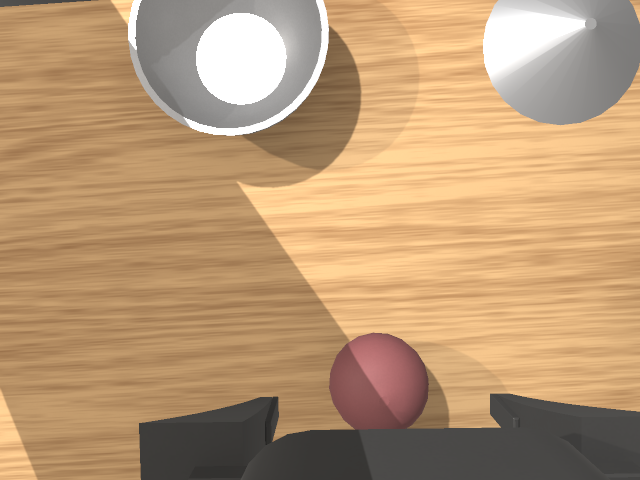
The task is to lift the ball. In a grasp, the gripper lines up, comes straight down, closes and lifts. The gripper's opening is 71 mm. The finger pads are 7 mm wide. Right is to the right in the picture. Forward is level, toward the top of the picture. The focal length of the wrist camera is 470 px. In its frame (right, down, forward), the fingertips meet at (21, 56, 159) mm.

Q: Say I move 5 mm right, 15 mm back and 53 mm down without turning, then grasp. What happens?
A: It's held firmly, and lifts cleanly.

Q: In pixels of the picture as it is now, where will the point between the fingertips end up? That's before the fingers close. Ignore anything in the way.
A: (380, 392)
